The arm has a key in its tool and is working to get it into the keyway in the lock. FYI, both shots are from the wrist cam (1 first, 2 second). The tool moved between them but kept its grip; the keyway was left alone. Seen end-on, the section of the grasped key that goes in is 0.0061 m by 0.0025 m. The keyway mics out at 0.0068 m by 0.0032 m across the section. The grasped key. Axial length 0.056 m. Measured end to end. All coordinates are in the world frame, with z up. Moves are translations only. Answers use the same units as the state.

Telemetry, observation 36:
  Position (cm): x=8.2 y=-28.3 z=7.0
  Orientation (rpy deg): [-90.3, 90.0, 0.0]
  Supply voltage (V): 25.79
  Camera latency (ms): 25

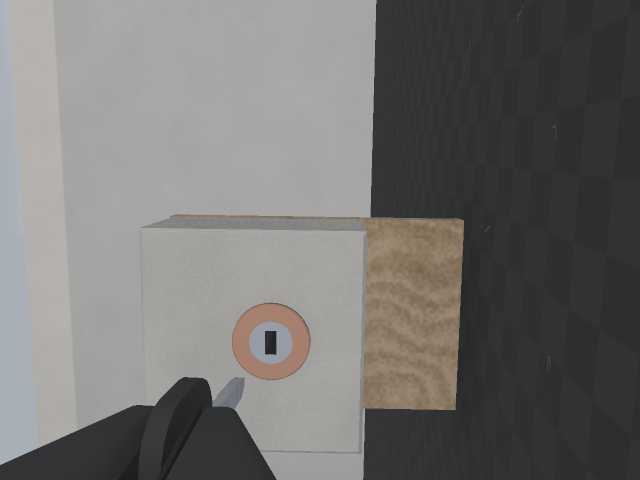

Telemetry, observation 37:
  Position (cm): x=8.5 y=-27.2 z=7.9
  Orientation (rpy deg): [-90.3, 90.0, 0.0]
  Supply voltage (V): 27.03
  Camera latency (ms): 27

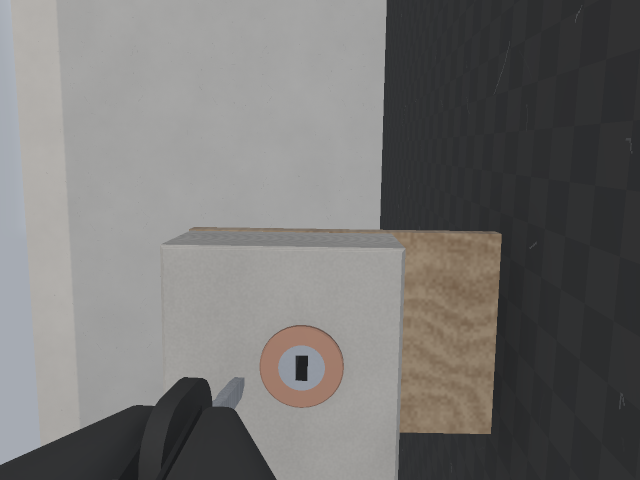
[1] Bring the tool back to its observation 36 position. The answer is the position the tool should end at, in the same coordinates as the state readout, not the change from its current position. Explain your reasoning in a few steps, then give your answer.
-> Now at x=8.5 y=-27.2 z=7.9
Move by x=-0.3 y=-1.1 z=-0.9
x: 8.5 - 0.3 = 8.2
y: -27.2 - 1.1 = -28.3
z: 7.9 - 0.9 = 7.0
Answer: x=8.2 y=-28.3 z=7.0
